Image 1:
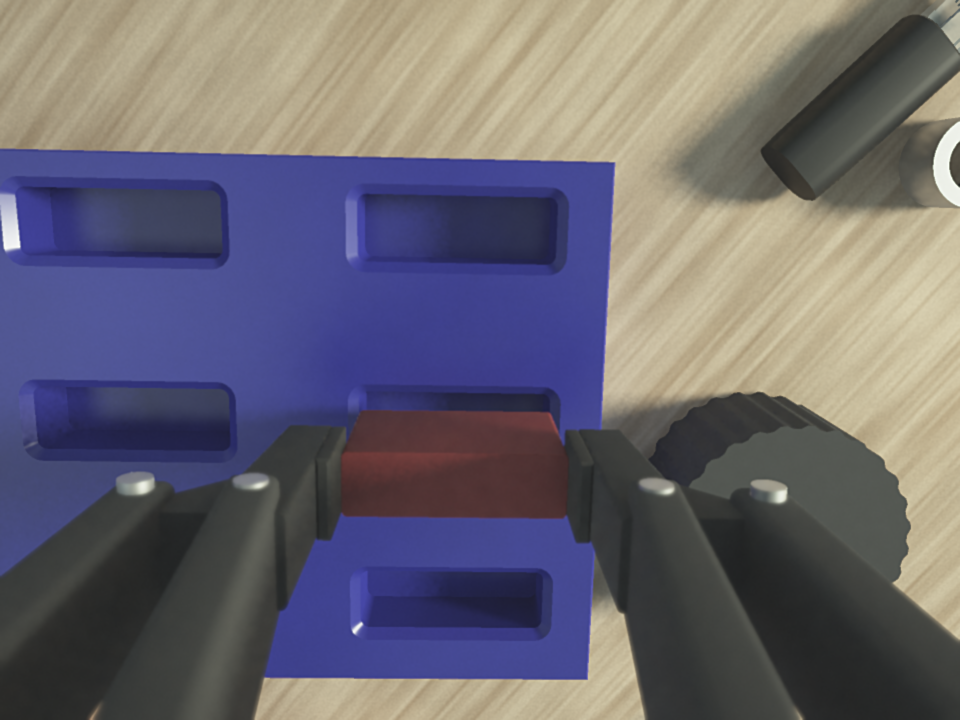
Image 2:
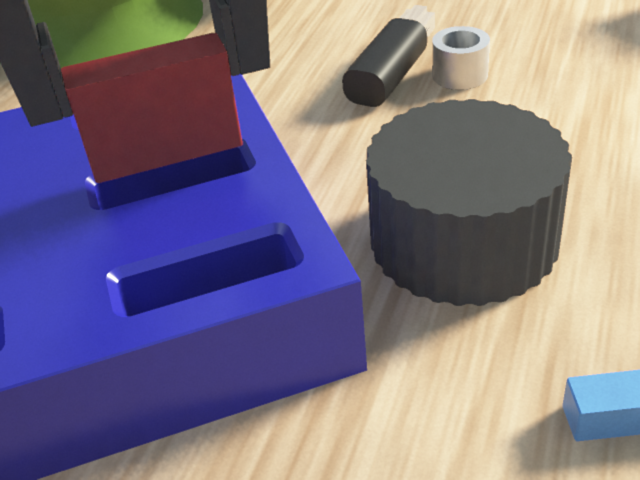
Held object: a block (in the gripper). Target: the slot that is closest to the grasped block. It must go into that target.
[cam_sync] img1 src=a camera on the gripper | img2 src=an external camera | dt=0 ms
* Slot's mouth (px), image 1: (454, 426)
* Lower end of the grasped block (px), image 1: (455, 438)
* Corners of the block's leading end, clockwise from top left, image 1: (359, 409), (551, 412), (549, 467), (359, 464)
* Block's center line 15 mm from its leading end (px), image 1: (455, 462)
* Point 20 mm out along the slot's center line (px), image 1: (453, 456)
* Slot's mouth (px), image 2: (170, 171)
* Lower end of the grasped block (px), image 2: (166, 152)
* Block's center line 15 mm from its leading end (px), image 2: (154, 103)
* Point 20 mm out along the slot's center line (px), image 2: (154, 107)
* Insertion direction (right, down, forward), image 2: [0.08, 0.75, 0.65]
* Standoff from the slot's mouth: 7 mm
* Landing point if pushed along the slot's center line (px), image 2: (171, 173)
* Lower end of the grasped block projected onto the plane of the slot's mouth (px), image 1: (455, 429)

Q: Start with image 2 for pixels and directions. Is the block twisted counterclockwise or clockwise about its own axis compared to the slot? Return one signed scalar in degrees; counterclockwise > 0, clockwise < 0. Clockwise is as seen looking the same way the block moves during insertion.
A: 0.0

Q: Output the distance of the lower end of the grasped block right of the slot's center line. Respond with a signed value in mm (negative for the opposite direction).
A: 0

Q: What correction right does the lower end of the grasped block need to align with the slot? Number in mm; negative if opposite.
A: 0

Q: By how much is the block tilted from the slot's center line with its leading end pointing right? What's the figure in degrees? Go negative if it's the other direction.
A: -0.1

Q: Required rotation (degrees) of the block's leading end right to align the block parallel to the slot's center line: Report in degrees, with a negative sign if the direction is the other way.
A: +0.1

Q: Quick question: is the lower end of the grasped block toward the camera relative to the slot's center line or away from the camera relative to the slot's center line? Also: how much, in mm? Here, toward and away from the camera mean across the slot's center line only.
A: 1 mm toward

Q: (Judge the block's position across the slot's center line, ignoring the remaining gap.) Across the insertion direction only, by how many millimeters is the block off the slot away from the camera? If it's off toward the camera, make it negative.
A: -1 mm
